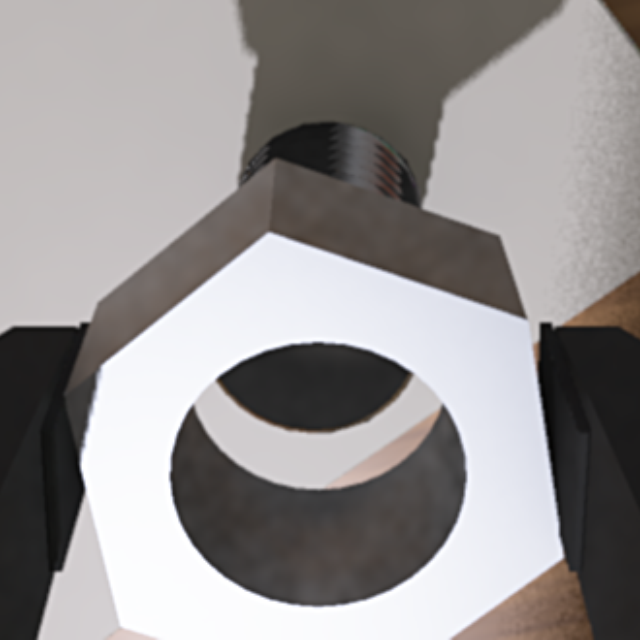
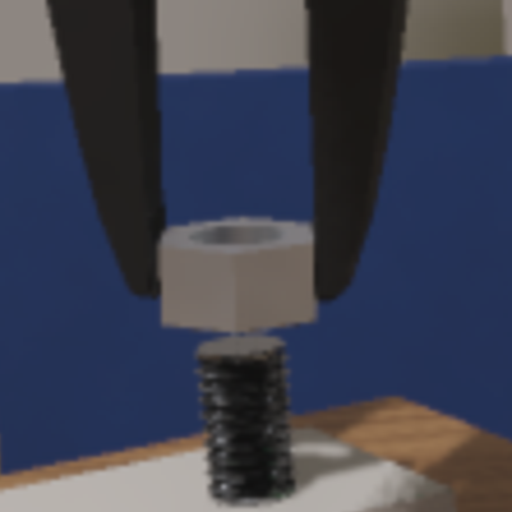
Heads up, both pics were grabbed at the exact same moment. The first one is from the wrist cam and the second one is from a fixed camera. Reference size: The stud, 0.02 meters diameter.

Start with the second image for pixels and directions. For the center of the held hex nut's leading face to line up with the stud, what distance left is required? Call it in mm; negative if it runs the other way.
1
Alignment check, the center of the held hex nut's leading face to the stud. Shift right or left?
left
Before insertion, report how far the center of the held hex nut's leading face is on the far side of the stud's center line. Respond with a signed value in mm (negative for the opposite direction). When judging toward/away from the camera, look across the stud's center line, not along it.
-1
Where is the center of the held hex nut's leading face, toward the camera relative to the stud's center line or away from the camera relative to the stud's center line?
toward
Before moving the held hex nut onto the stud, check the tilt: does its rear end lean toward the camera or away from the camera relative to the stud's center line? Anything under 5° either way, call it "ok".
ok
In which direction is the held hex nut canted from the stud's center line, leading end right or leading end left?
left
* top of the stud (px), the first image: [311, 333]
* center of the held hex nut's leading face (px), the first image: [318, 373]
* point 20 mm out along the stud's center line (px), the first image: [296, 444]
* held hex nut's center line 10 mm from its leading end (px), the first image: [318, 431]
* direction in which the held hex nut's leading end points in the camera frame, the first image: [0.00, -0.31, 0.95]
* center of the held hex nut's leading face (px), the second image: [241, 313]
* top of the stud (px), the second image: [240, 345]
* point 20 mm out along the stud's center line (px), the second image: [232, 253]
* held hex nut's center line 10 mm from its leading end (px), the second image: [239, 267]
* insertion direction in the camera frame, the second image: [0.07, 0.97, 0.24]
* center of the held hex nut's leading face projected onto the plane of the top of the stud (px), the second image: [244, 345]
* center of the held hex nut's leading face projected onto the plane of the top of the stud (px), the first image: [322, 338]
